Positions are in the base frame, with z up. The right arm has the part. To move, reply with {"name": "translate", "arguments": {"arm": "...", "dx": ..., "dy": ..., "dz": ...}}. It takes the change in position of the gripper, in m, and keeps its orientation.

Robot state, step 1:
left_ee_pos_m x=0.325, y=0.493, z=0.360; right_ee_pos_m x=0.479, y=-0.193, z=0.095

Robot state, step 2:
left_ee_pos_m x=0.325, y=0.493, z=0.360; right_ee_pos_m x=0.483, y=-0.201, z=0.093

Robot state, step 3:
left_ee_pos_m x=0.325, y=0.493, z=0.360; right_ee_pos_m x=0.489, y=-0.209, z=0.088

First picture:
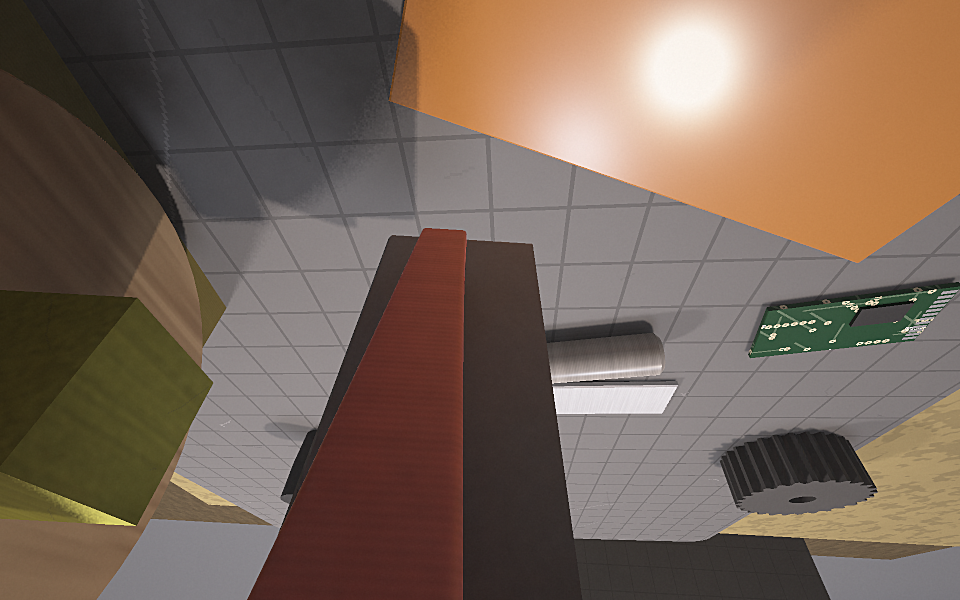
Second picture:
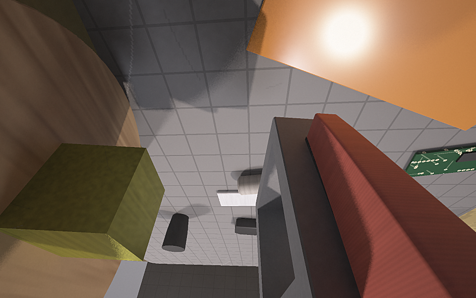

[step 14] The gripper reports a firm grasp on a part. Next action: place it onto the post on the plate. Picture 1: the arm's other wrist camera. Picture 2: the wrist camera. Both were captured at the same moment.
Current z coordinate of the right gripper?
0.088

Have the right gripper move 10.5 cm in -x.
{"name": "translate", "arguments": {"arm": "right", "dx": -0.105, "dy": 0.000, "dz": 0.000}}
